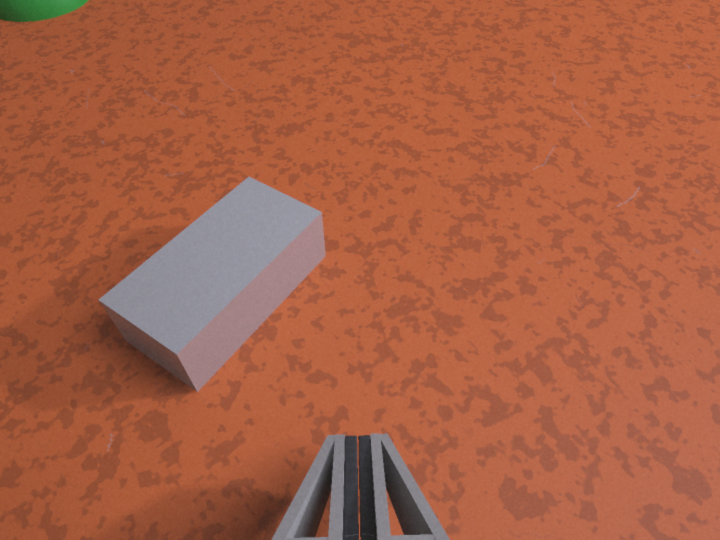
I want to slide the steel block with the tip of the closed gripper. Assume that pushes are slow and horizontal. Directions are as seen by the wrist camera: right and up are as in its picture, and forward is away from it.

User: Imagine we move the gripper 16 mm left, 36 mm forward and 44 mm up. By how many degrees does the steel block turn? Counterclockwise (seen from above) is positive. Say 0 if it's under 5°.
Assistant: 19

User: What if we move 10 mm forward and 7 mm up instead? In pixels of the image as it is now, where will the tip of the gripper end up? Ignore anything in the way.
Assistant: (358, 402)

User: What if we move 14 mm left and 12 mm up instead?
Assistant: (285, 389)

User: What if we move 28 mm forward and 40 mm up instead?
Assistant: (358, 247)

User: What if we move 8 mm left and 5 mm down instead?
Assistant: (317, 477)

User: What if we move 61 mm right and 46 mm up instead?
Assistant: (678, 209)
